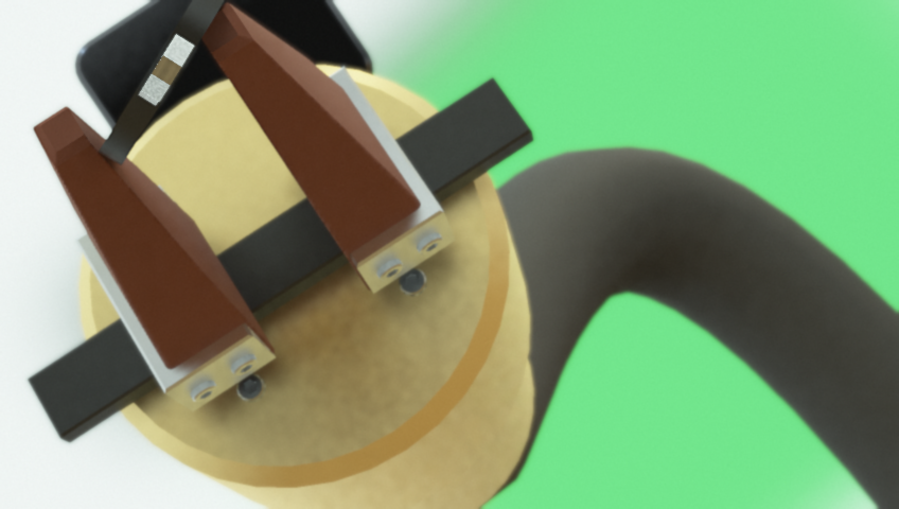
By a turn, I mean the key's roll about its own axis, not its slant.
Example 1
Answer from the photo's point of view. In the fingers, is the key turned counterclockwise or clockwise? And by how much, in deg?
counterclockwise, 25 degrees
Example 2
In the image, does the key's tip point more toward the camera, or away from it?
toward
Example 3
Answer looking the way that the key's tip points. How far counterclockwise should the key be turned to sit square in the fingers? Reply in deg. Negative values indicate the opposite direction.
25
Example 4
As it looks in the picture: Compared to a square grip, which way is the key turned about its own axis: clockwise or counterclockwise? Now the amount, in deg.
counterclockwise, 25 degrees
